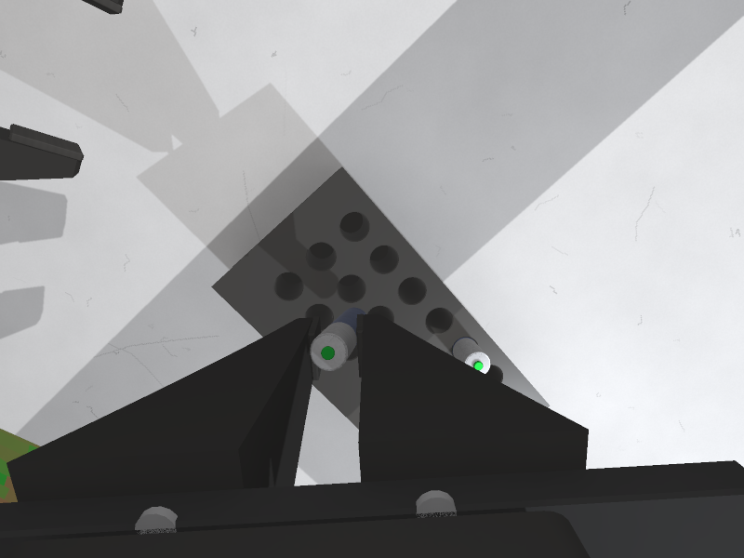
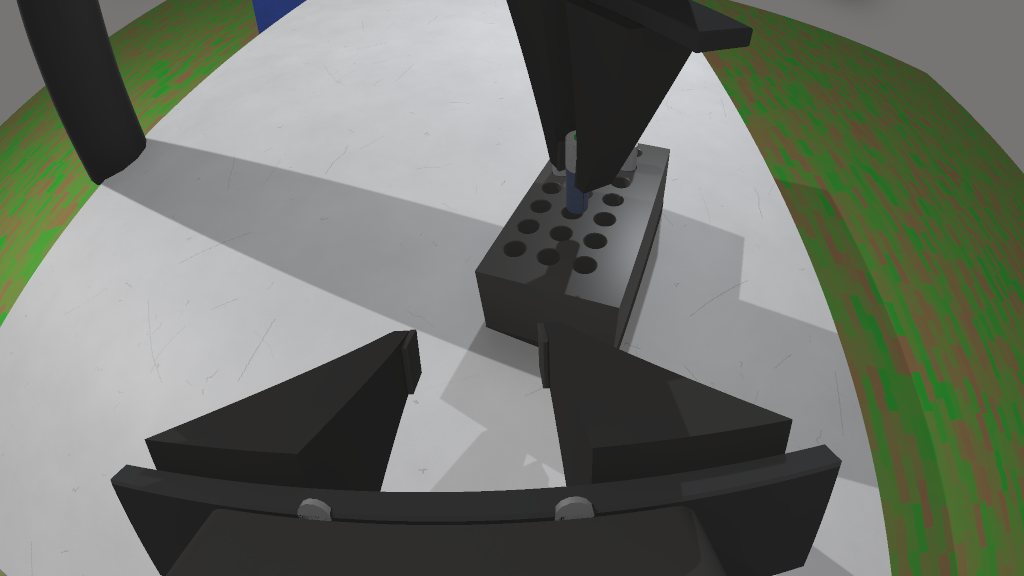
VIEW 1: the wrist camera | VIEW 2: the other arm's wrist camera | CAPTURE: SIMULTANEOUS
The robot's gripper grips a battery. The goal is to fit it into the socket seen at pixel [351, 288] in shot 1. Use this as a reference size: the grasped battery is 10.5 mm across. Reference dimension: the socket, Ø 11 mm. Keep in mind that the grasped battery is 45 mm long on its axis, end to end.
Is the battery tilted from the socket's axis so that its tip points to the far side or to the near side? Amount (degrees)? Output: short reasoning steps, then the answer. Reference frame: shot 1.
Tip at (354, 321)
30 mm back along its center line: (338, 340)
If it were straight, that would be at (360, 351)
The difference has a component of 14.7 px to the near side
At about 3.13 px/mm, that's 14.7 / 3.13 = 4.7 mm
Its tail end leans asin(4.7 / 30) = 9° that way, so its tip points to the far side
Answer: Far side, 9°
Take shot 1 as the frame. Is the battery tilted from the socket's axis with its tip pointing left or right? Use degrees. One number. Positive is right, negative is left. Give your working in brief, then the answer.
Tip at (354, 321)
30 mm back along its center line: (338, 340)
If it were straight, that would be at (360, 351)
The difference has a component of 19.3 px left
At about 3.33 px/mm, that's 19.3 / 3.33 = 5.8 mm
Its tail end leans asin(5.8 / 30) = 11° that way, so its tip points right
Answer: 11
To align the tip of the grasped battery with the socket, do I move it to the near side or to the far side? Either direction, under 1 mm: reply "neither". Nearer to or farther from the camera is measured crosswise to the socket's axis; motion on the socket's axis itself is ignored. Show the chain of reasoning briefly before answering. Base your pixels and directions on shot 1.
Shot 1: tip at (354, 321), socket at (351, 288)
Shot 2: tip at (577, 205), socket at (561, 233)
Let g be the gap along the axis, d the offset away from shot 1's camera, and s the offset to the right in shot 1
s ≈ -1.3 mm
In shot 1 it looks 12.0 mm out along the axis: 0.24 g + 0.97 d + 0.02 s = 12.0
In shot 2 it looks 12.9 mm out along the axis: 0.76 g + 0.42 d + 0.5 s = 12.9
Solving: g = 12.7 mm, d = 9.3 mm
Answer: Near side
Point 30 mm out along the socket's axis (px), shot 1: (356, 310)
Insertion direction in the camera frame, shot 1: [-0.10, -0.21, 0.97]
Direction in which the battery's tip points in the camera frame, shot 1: [0.12, -0.10, 0.99]
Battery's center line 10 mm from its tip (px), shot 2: (577, 192)
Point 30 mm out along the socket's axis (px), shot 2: (559, 182)
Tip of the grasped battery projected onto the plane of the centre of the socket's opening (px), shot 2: (577, 226)
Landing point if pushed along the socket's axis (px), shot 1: (352, 311)
